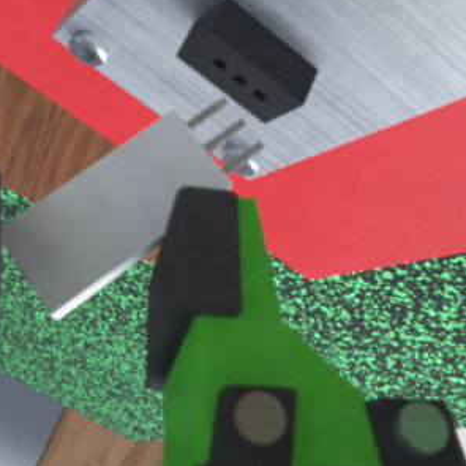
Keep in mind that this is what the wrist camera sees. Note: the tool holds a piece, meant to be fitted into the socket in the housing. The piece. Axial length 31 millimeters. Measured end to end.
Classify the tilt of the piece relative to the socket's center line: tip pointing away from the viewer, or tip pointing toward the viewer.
toward

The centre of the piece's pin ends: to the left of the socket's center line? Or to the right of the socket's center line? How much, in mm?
2.8 mm right

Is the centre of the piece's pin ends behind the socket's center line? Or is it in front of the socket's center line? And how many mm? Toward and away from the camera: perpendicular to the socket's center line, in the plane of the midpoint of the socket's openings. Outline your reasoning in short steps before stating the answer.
Tip at (243, 122), socket at (238, 80)
Gap along the axis ≈ 9.0 mm
Pushed straight in, it lands at (269, 67)
Its miss has a component of 24.7 px toward the viewer
Scale that way ≈ 4.47 px/mm
Offset = 24.7 / 4.47 = 5.5 mm
Answer: 5.5 mm in front

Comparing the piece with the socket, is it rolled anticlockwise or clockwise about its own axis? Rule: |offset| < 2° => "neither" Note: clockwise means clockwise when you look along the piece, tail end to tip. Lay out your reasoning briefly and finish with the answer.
Across its tip, its midline runs from (223, 97) to (264, 148)
Matched to the socket, that would run from (226, 94) to (261, 150)
So it's rolled about 24° anticlockwise
Answer: anticlockwise

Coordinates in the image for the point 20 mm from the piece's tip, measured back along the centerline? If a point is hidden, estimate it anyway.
(107, 218)

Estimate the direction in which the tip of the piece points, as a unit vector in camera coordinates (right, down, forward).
[0.80, -0.57, 0.20]

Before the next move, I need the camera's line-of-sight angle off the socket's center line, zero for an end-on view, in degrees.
56

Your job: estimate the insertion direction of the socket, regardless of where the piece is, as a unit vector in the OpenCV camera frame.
[0.39, -0.80, 0.45]

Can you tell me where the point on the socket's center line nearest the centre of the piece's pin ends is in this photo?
(213, 133)

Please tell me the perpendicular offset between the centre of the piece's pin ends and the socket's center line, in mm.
6.2
